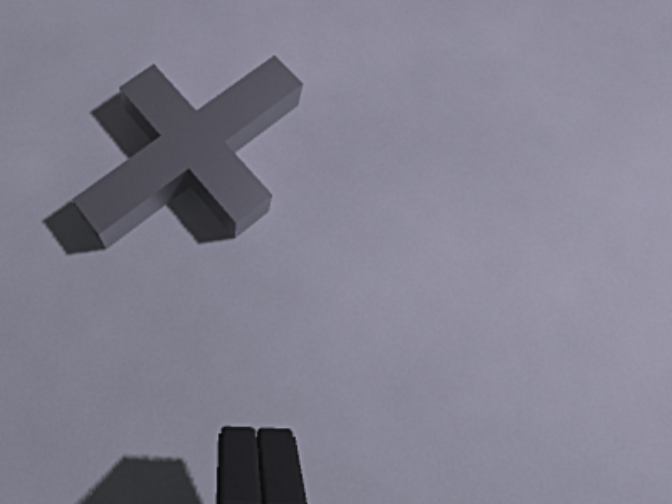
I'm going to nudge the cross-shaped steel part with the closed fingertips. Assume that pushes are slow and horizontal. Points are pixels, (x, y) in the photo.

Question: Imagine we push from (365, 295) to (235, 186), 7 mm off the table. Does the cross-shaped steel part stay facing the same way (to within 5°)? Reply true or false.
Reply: true
